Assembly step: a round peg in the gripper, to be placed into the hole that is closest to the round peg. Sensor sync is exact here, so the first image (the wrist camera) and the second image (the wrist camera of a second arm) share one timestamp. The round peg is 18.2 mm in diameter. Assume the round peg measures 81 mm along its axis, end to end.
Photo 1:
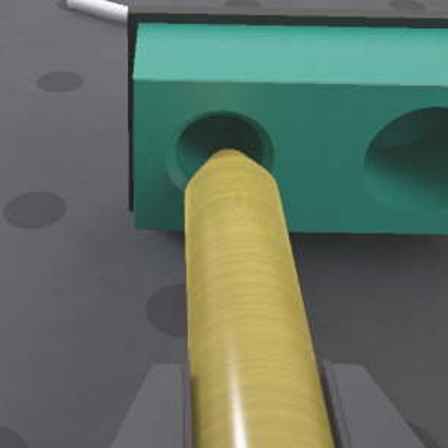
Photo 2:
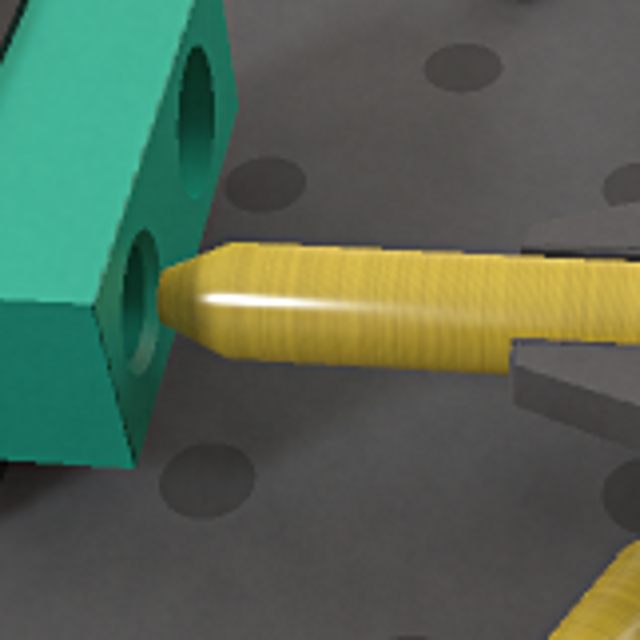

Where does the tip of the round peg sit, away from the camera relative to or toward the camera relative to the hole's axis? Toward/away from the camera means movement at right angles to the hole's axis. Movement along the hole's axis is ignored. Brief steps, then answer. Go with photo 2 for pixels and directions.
Photo 2: leading end at [164, 296], hole at [142, 302]
Photo 1: leading end at [227, 167], hole at [219, 158]
Let g be the gap along the axis, d the offset away from photo 2's camera, and s the offset downward in photo 2
s ≈ -1.1 mm
In photo 2 it looks 3.4 mm out along the axis: 0.96 g + 0.27 d = 3.4
In photo 1 it looks 1.5 mm across the axis (right is positive): 0.58 d - 0.81 s = 1.5
Solving: g = 3.2 mm, d = 1.0 mm
Answer: away
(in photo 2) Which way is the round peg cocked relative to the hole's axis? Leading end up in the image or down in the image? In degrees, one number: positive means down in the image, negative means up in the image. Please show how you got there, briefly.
Leading end at [164, 296]
50 mm back along its center line: [483, 314]
If it were straight, that would be at [483, 314]
The difference has a component of 0.0 px down in the image
At about 6.58 px/mm, that's 0.0 / 6.58 = 0.0 mm
Its tail end leans asin(0.0 / 50) = 0° that way
Answer: 0
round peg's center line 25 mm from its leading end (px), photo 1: [237, 247]
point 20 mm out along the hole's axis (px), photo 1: [225, 217]
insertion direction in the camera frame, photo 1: [0.00, -0.47, 0.88]
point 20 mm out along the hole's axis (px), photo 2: [267, 309]
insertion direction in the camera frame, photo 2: [-0.99, -0.06, 0.15]
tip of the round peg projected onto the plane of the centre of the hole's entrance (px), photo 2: [144, 295]
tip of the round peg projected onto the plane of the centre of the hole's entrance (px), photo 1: [226, 158]
